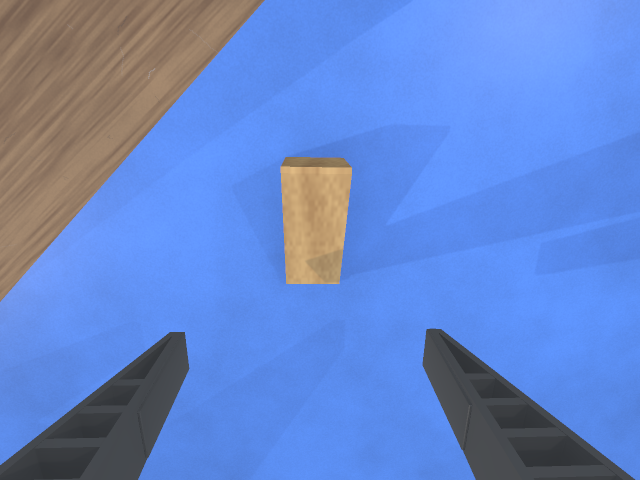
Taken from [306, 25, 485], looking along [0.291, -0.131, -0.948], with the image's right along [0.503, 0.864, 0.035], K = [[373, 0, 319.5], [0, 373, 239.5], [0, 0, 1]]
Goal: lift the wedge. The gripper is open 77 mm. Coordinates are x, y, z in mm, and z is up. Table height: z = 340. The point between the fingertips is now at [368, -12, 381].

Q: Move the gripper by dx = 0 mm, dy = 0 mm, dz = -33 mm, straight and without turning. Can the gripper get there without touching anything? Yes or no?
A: Yes

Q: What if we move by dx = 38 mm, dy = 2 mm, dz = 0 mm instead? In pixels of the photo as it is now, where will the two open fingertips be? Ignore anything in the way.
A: [257, 426] and [473, 421]

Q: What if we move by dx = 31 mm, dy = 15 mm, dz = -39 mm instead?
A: [285, 333] and [457, 330]

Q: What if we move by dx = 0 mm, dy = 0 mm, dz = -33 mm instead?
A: [212, 301] and [400, 299]

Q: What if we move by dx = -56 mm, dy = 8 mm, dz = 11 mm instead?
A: [61, 199] and [371, 199]

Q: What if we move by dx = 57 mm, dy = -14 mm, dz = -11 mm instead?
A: [254, 454] and [445, 449]

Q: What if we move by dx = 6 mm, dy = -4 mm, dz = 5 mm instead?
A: [183, 381] and [424, 377]

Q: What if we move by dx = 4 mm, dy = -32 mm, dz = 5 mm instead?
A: [109, 413] and [346, 408]
